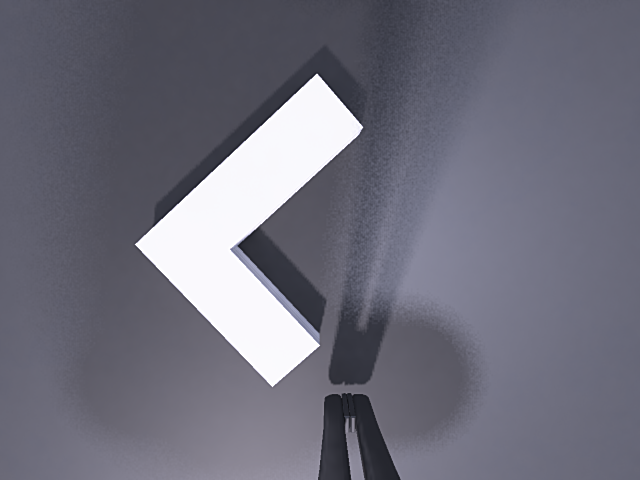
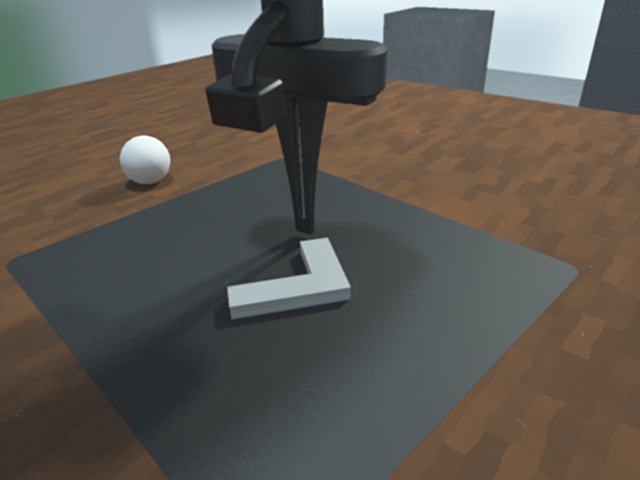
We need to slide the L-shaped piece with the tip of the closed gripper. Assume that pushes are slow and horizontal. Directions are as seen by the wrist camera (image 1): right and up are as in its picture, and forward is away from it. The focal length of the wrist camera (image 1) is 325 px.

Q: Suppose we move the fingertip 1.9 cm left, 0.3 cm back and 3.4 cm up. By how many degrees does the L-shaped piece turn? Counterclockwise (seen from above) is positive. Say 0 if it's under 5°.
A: 0
